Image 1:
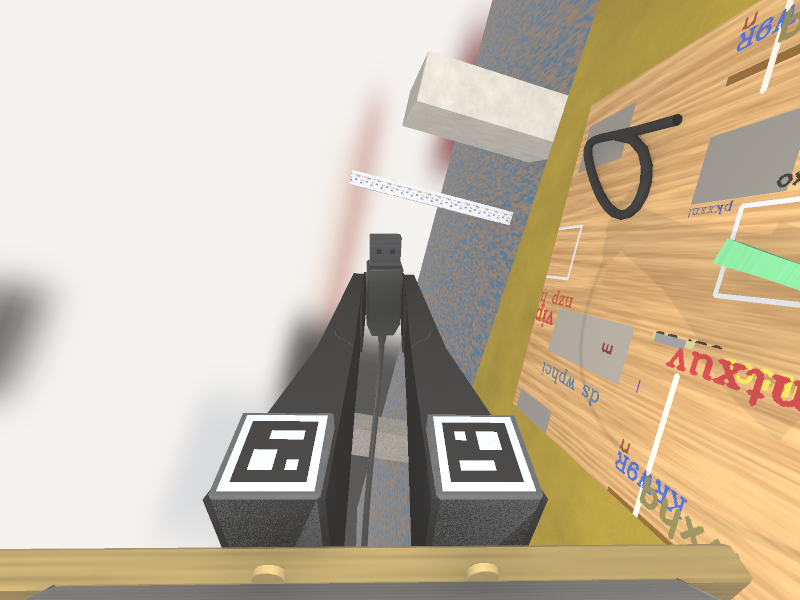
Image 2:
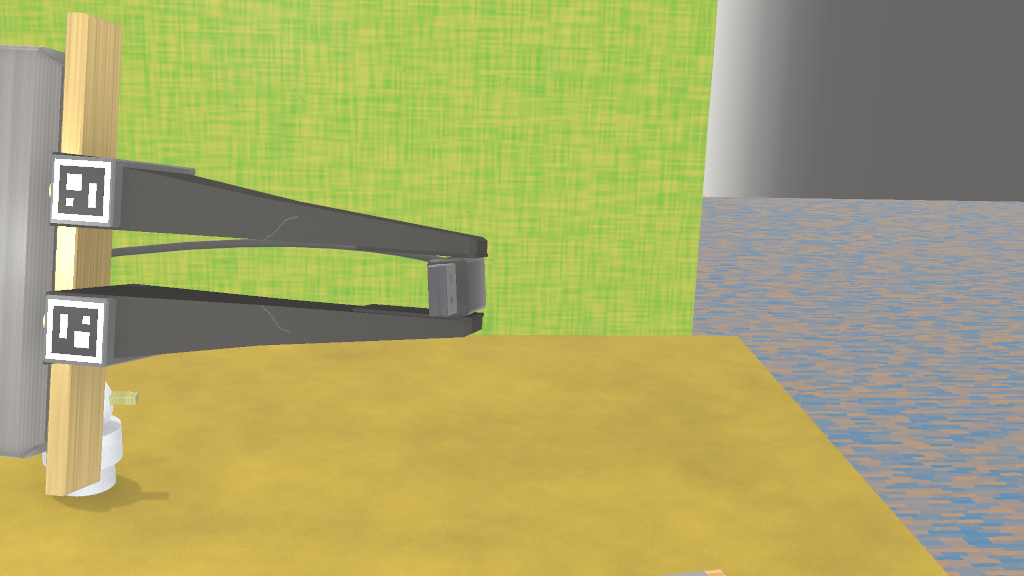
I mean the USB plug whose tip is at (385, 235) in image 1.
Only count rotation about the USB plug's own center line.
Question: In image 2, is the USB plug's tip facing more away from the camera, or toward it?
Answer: Toward
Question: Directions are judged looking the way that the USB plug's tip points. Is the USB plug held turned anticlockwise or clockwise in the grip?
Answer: Clockwise
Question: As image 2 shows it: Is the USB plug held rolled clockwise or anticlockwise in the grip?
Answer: Anticlockwise
